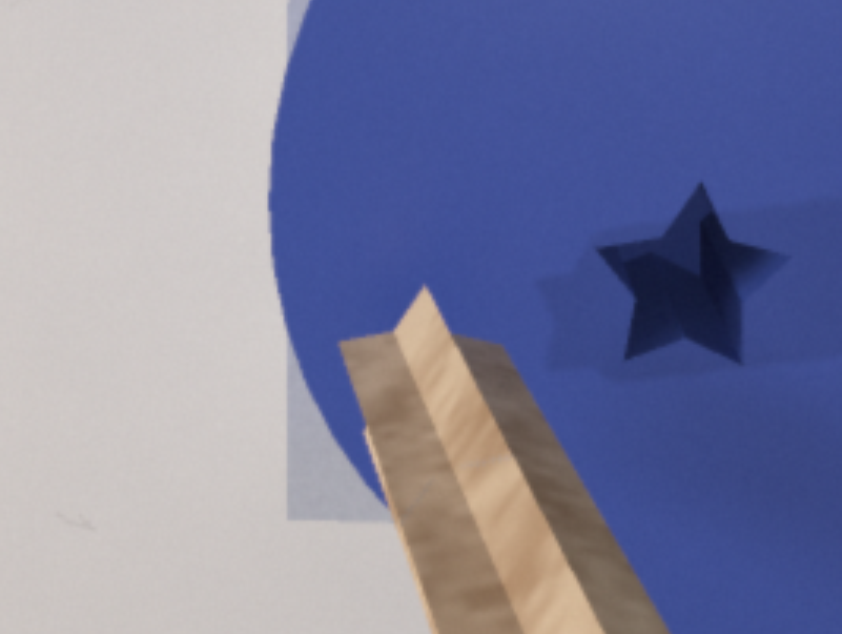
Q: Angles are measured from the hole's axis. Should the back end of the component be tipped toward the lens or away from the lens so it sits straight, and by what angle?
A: Toward the lens, 2.8°
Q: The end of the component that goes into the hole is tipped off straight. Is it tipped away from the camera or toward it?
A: toward
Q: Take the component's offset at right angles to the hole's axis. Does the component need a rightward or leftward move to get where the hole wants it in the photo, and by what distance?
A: Rightward, 23.7 mm
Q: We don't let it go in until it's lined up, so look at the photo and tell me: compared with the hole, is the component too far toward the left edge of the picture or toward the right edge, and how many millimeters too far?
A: Toward the left edge, 23.7 mm
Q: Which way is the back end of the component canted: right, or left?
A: It's canted right.
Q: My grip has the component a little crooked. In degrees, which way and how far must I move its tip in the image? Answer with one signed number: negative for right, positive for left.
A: -8.9°
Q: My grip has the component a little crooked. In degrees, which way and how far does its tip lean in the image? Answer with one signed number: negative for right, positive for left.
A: 8.9°
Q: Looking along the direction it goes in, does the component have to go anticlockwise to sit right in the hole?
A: Yes
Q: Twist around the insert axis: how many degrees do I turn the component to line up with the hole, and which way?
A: 2.1°, counterclockwise
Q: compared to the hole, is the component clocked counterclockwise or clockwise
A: clockwise
